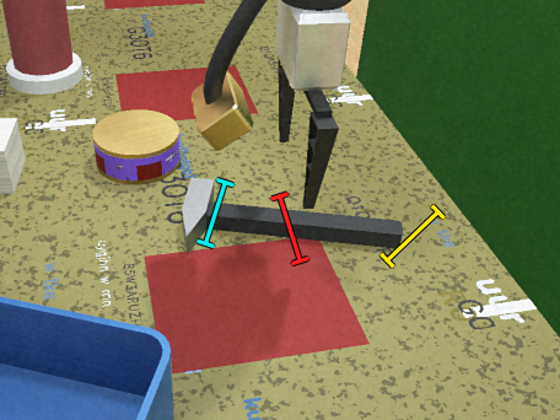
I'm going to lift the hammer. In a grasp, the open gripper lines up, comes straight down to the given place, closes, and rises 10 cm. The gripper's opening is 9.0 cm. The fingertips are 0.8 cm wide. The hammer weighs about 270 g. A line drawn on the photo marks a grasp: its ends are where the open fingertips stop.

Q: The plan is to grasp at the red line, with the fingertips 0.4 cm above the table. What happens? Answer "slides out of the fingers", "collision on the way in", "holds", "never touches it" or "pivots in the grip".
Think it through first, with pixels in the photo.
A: Open fingertips: (279, 196) and (300, 260)
Way in: clear.
The fingers overlap it by 1.2 cm from their tips.
Width at the pads: 2.1 cm
Once gripped, the pads press on it about 15° from head-on.
Weight: about 270 g
Center of mass: (209, 211), 7.3 cm horizontally from the middle of where it's gripped
That's more twist than the pads can resist.
Answer: pivots in the grip
